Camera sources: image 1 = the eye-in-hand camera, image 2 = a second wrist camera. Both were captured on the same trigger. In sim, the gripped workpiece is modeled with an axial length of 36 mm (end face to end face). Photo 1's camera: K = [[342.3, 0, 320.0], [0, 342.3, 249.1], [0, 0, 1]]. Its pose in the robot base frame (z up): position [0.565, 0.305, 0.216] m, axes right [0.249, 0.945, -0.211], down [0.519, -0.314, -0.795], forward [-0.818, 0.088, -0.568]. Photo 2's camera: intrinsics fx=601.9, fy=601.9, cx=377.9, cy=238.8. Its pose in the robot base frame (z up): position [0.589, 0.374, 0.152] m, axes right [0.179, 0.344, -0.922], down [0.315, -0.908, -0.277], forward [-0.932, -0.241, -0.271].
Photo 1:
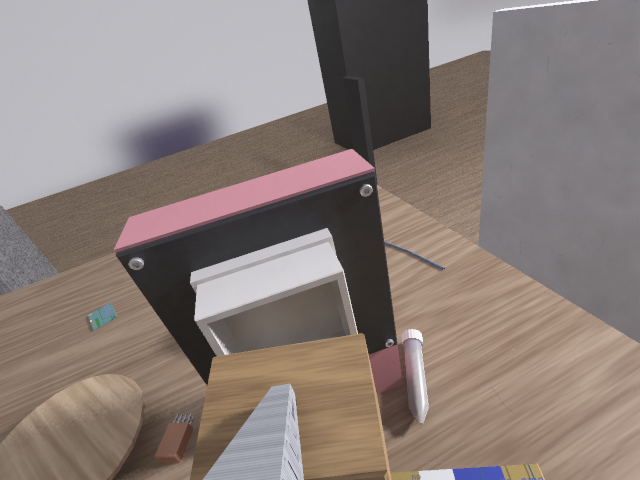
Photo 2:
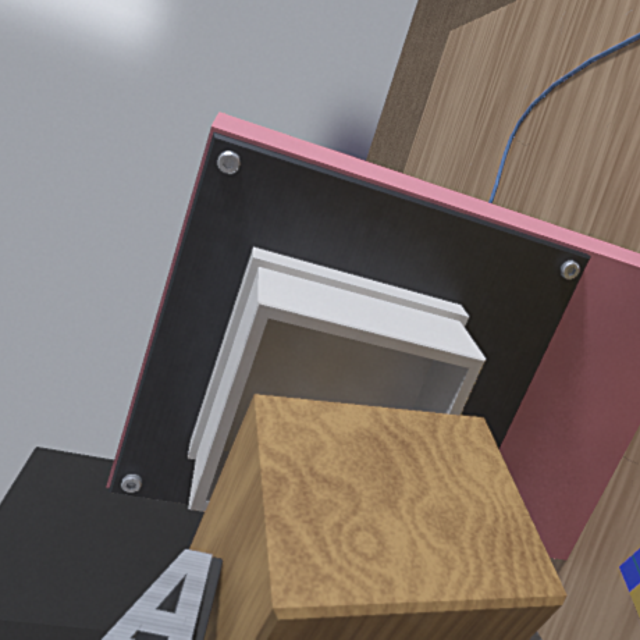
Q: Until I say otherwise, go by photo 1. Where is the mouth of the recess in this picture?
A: (290, 344)
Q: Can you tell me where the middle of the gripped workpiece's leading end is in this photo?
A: (304, 377)
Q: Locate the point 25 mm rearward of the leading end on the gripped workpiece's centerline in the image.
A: (306, 458)
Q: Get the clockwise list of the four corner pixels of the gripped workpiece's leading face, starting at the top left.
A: (217, 356), (361, 333), (374, 395), (262, 411)
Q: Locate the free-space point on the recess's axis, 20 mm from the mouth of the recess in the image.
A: (300, 386)
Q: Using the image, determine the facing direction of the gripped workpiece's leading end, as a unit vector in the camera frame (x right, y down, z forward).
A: [-0.05, -0.69, 0.72]
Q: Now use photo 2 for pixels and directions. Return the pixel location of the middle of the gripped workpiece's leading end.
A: (333, 482)
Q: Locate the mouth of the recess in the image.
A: (338, 434)
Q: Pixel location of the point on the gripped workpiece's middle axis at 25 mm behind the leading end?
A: (358, 611)
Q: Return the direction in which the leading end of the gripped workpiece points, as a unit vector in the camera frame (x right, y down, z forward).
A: [-0.23, -0.55, 0.80]
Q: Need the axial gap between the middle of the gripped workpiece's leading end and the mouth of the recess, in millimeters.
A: 20 mm
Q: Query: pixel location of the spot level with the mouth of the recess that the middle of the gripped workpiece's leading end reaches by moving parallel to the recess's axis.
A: (323, 422)
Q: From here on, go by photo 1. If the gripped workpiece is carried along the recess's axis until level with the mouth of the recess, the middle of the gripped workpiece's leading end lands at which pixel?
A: (293, 335)
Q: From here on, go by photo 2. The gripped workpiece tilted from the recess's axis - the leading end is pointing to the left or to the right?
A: left
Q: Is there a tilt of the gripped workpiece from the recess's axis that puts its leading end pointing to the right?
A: no
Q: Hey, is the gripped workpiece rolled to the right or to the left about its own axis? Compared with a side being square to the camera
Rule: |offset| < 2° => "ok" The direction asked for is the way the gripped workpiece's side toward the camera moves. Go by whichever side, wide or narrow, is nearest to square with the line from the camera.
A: right
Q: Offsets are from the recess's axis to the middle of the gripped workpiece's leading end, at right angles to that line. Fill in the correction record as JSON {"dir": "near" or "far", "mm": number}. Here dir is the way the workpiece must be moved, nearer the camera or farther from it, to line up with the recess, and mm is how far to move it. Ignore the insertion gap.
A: {"dir": "far", "mm": 4}
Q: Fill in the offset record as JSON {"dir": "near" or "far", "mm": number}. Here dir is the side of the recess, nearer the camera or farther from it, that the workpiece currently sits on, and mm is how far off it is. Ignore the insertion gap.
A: {"dir": "near", "mm": 4}
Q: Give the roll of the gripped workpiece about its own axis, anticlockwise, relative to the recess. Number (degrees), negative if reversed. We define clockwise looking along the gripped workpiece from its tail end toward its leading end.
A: 1
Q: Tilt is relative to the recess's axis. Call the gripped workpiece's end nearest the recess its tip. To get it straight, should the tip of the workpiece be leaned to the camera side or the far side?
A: Lean it 16° to the far side.
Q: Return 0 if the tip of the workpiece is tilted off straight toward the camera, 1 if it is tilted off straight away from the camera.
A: 0
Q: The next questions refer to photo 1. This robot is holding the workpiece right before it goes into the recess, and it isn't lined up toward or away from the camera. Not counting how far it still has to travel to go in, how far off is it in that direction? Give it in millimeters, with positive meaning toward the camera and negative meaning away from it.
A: +5 mm
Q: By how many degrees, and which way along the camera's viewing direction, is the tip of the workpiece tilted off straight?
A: 10° toward the camera
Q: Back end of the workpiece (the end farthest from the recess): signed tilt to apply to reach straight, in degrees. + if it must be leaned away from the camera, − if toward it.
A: -10°
